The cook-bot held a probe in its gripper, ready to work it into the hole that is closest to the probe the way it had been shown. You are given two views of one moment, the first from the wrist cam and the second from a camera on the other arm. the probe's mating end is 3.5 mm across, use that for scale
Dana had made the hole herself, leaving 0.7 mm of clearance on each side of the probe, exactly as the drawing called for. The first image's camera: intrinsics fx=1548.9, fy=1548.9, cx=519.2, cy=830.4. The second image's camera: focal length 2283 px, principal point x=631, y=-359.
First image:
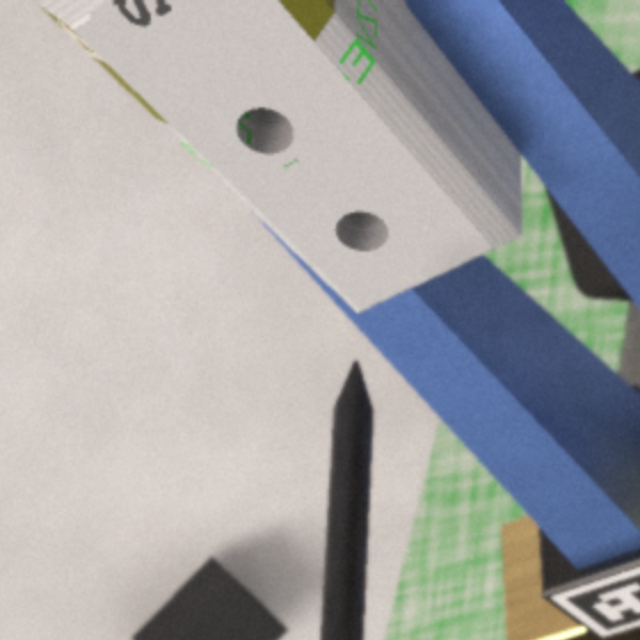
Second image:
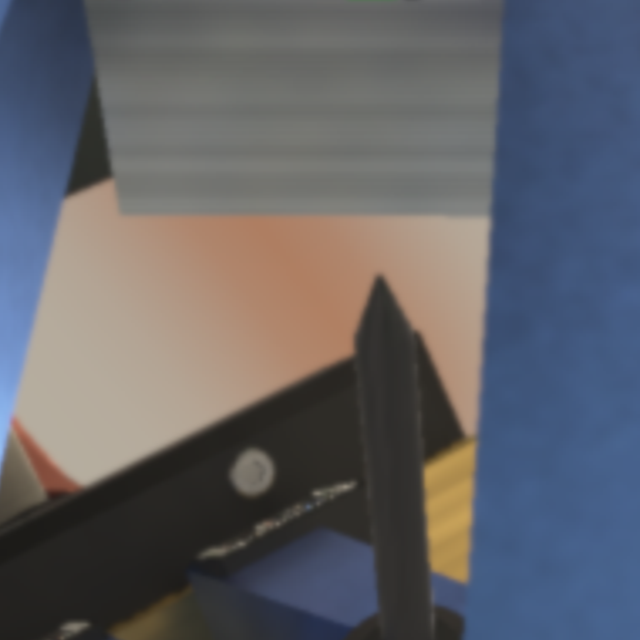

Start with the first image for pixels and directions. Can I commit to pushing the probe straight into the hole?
Yes. It's lined up and straight, so push it straight in.
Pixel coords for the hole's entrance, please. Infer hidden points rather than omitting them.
x=362, y=231
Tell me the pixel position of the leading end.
x=356, y=362
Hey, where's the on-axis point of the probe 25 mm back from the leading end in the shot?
x=343, y=612
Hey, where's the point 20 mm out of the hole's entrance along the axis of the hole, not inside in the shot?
x=354, y=412
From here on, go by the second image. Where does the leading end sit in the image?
x=379, y=277
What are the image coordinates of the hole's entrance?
x=366, y=92
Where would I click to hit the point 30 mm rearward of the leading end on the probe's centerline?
x=404, y=587
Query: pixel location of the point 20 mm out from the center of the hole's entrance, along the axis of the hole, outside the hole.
x=383, y=339
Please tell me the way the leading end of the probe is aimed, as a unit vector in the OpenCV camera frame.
[0.01, -0.82, -0.58]
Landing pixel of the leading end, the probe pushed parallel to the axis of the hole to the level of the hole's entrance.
x=366, y=92
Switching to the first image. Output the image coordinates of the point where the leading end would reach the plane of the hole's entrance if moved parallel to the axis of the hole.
x=361, y=231
